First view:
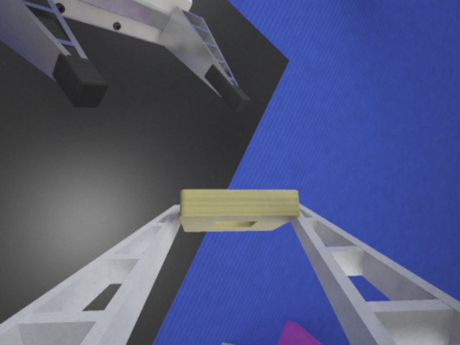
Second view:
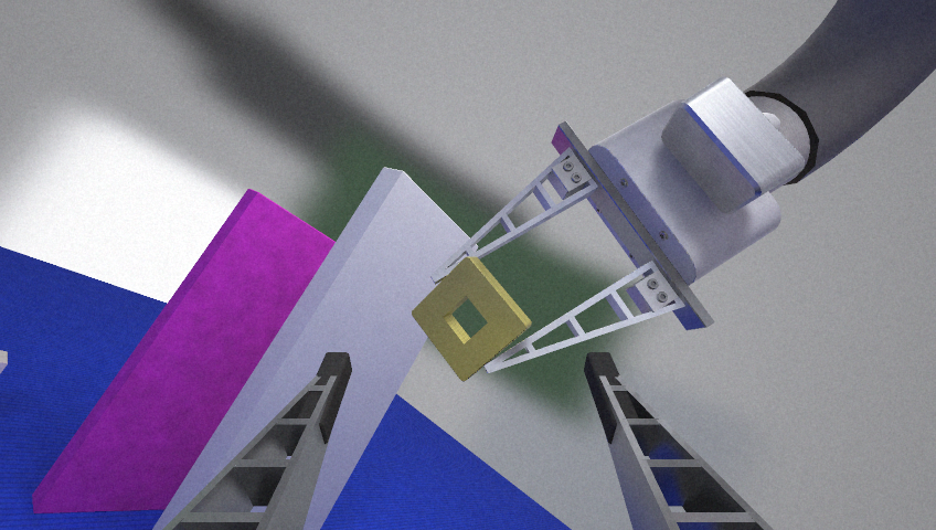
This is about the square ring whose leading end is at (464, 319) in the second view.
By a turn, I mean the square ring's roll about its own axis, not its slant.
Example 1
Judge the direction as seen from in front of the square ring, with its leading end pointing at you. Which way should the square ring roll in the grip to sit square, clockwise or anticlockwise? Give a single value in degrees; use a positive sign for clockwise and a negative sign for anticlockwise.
8
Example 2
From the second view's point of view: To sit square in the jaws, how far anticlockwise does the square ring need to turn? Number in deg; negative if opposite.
-8
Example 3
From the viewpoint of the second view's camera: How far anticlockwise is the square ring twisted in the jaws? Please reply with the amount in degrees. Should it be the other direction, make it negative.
8
